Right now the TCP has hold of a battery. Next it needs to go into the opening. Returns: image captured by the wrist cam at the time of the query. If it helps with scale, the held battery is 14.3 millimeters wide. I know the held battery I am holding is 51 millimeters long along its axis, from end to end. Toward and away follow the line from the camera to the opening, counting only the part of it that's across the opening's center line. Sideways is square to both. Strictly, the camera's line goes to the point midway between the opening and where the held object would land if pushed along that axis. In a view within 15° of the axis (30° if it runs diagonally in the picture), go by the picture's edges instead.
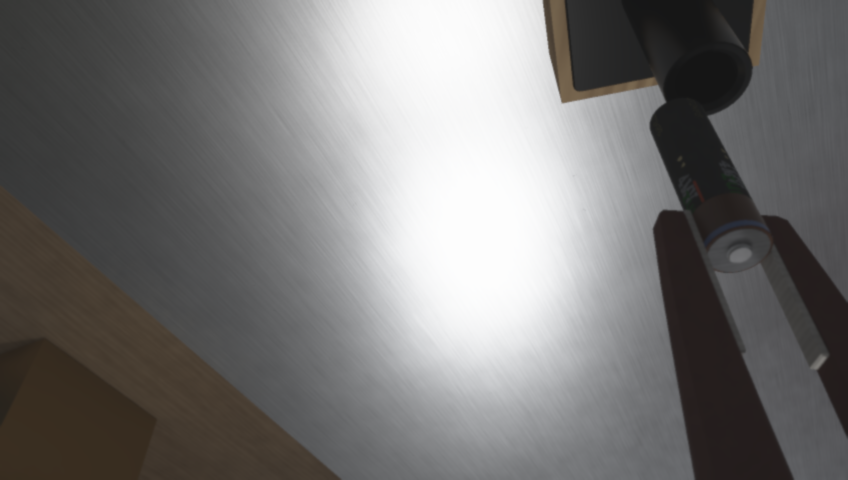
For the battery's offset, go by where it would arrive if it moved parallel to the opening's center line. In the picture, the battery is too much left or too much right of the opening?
Too much left

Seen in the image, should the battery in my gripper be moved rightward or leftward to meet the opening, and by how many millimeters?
Rightward, 11 mm

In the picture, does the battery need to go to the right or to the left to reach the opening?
It needs to go to the right.

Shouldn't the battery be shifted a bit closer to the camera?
Yes

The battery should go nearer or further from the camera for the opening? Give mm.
Nearer, 3 mm.

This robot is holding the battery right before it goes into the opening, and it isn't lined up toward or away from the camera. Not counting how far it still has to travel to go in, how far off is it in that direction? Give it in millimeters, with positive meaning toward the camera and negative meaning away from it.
-3 mm
